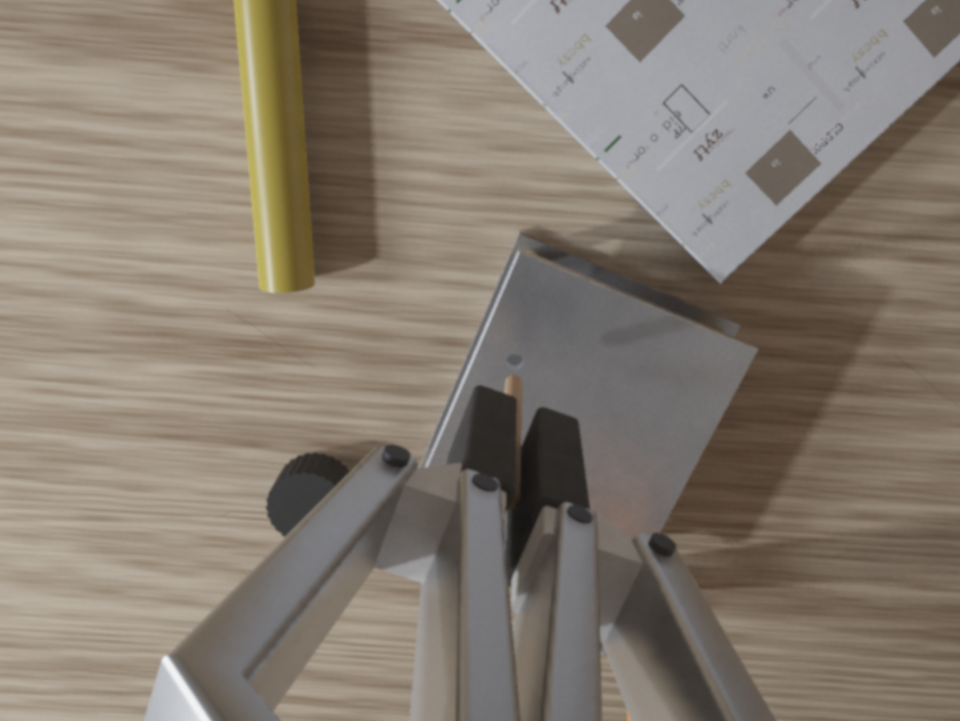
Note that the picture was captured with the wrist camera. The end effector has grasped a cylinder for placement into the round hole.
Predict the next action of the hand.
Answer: It's lined up and straight, so slide it straight in.
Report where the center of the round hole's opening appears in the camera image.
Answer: (514, 362)
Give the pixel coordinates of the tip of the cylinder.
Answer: (514, 381)
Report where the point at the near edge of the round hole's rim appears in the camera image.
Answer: (514, 354)
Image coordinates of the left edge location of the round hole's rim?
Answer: (506, 361)
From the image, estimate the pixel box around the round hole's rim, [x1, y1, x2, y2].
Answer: [506, 354, 523, 370]
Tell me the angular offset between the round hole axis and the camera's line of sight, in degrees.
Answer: 21
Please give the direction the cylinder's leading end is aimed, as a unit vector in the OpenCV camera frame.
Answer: [0.00, -0.31, 0.95]
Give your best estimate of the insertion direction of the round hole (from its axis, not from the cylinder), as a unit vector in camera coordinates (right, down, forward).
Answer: [0.00, -0.31, 0.95]
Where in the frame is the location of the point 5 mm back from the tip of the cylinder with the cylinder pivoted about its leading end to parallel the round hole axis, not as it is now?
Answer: (513, 389)
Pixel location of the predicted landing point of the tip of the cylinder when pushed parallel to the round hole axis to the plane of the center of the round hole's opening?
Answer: (514, 362)
